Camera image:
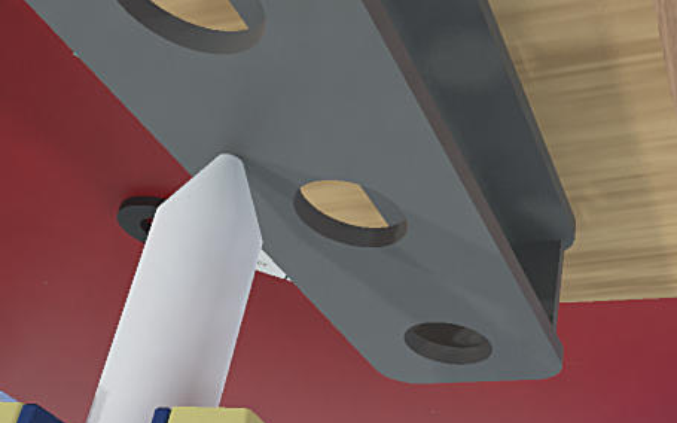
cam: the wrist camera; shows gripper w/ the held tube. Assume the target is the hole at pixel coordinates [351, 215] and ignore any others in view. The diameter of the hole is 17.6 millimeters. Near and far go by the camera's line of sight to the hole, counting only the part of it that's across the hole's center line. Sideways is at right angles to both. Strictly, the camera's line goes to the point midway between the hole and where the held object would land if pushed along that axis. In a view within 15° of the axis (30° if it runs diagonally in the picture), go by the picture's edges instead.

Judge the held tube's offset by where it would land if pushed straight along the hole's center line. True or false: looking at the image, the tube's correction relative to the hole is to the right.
True
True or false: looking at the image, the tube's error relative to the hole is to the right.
False
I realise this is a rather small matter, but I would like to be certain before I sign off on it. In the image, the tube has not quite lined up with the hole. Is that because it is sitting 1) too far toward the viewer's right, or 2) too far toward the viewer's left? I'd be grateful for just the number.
2
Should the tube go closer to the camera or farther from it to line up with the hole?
Farther
